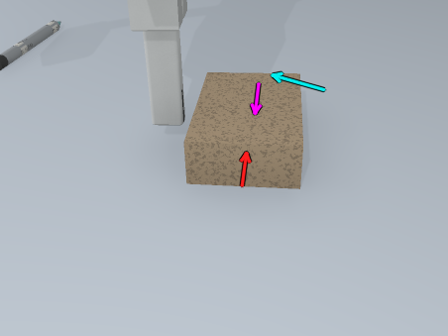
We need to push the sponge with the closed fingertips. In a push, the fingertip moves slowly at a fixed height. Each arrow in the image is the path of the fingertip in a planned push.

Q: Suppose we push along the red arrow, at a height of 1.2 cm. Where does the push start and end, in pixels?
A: From [242, 185] to [246, 153]

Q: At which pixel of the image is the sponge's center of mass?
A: [248, 123]

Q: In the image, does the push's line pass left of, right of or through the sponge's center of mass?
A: Through it

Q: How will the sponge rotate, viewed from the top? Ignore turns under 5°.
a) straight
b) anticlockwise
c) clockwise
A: a
